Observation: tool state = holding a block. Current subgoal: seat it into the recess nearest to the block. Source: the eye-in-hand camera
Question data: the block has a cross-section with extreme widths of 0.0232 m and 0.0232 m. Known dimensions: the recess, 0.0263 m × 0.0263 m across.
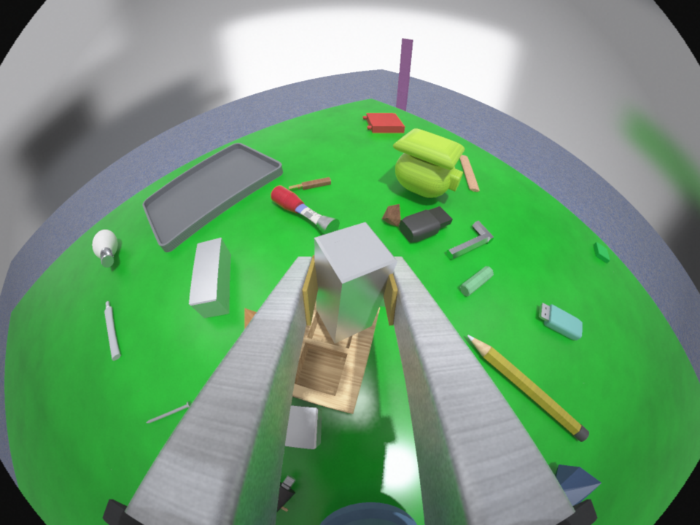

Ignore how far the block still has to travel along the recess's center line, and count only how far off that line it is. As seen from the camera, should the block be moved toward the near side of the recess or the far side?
far

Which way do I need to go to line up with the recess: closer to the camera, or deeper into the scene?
Deeper into the scene.

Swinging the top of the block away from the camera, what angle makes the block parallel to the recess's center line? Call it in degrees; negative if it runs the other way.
-2

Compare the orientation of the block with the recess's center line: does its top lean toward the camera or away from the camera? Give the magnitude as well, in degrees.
Away, 2°

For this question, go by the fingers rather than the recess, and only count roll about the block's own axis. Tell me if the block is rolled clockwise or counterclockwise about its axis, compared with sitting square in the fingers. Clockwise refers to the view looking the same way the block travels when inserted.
Counterclockwise

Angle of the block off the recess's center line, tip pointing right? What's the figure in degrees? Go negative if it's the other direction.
-6
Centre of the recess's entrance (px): [333, 323]
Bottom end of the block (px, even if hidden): [343, 318]
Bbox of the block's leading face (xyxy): [318, 296, 369, 342]
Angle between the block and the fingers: 65°
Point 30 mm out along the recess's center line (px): [330, 302]
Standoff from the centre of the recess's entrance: 13.0 mm
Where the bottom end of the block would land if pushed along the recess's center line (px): [344, 326]
